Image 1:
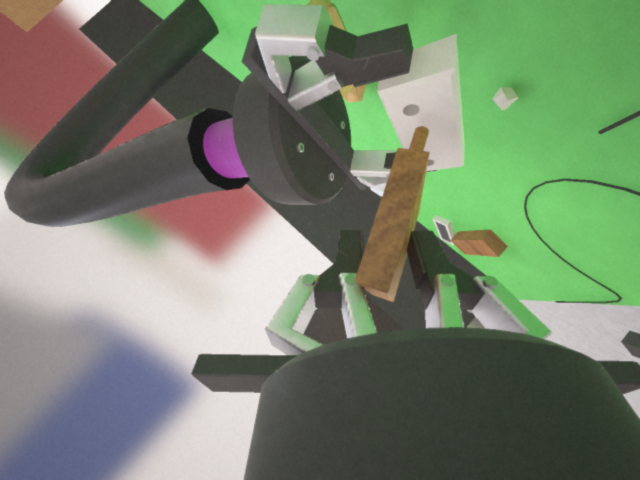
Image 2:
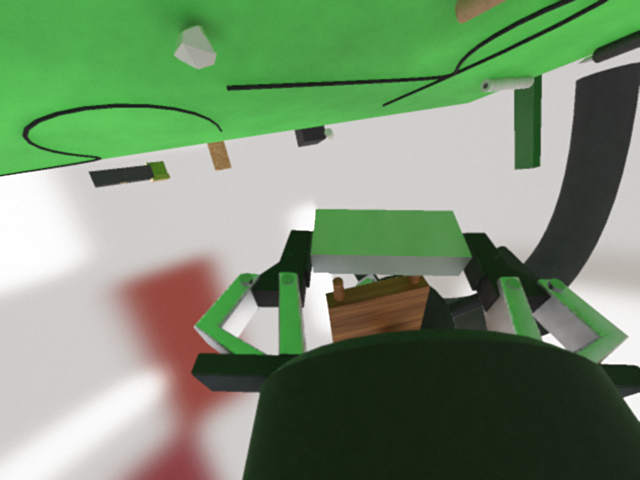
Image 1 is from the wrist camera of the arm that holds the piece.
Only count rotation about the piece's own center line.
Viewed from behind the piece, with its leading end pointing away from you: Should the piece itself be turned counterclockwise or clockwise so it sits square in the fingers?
clockwise
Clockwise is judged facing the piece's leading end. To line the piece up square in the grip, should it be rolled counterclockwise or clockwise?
counterclockwise
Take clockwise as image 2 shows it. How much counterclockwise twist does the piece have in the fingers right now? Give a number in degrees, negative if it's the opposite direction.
-14
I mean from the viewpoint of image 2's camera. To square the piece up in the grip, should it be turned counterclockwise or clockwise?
counterclockwise
